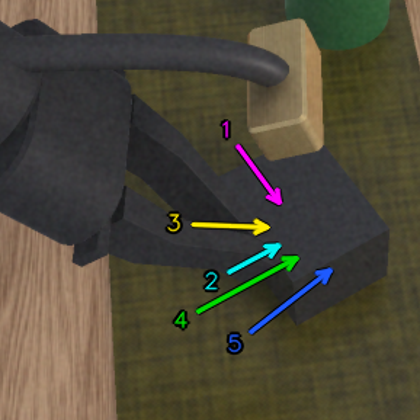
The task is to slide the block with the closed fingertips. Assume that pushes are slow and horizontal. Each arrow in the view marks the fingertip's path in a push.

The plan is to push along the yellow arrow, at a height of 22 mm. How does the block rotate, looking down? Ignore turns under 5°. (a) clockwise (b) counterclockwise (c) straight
a
